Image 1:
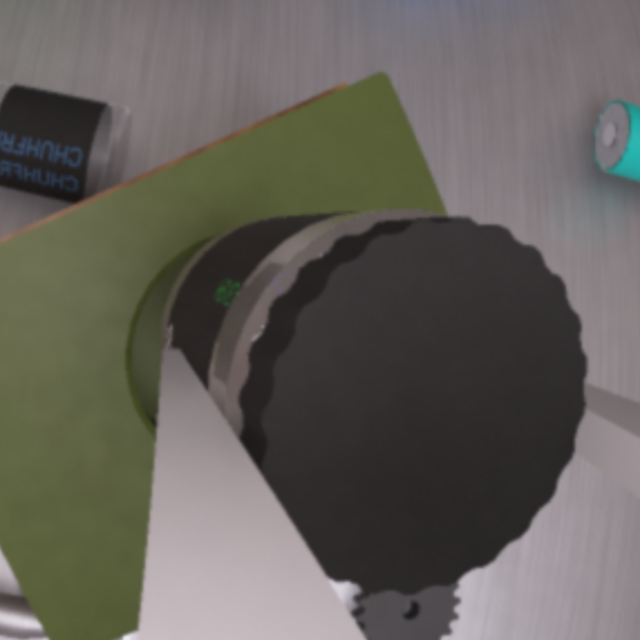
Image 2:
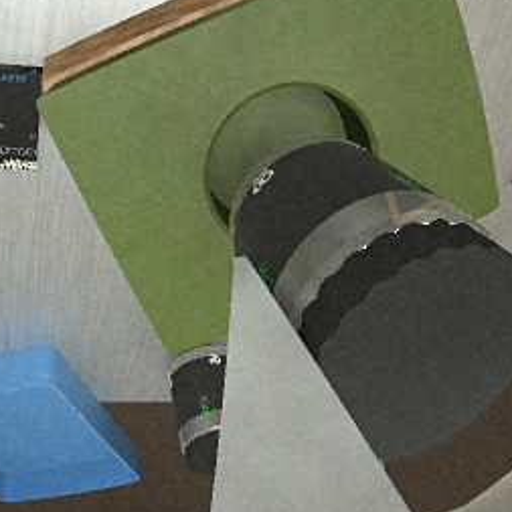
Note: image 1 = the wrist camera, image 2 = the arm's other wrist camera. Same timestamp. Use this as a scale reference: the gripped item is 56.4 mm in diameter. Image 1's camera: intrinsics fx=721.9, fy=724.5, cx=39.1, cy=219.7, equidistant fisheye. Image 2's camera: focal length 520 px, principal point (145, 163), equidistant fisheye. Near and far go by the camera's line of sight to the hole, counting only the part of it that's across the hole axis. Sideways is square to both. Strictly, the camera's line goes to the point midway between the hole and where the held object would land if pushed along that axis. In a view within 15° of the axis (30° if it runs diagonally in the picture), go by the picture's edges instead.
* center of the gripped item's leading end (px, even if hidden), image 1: (274, 335)
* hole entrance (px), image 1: (248, 355)
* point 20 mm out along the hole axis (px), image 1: (271, 366)
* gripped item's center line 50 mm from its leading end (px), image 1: (357, 375)
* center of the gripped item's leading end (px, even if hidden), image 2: (312, 218)
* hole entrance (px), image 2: (295, 174)
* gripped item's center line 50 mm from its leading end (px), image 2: (374, 293)
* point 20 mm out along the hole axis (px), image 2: (311, 193)
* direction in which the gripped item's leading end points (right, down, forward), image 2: [-0.02, -0.27, 0.96]
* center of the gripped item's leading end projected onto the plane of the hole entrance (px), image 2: (294, 194)
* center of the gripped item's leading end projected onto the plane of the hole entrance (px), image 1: (248, 326)
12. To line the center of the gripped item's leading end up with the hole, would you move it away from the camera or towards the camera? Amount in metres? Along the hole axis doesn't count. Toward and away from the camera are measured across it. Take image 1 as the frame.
away, 0.0033 m
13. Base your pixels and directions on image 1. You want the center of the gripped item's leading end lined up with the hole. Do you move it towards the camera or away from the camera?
away
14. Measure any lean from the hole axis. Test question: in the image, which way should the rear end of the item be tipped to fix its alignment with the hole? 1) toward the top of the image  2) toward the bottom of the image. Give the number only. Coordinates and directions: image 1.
1
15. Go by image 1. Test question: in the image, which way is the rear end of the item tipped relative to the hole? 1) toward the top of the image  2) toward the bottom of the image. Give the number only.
2
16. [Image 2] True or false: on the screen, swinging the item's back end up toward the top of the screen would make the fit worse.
True
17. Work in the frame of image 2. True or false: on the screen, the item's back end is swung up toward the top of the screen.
True
